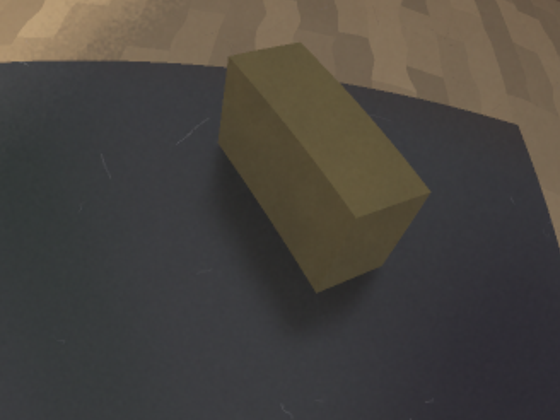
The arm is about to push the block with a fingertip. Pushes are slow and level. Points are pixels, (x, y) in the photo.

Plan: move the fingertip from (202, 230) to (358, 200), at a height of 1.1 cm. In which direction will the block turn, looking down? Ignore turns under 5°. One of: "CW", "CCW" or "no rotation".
CCW
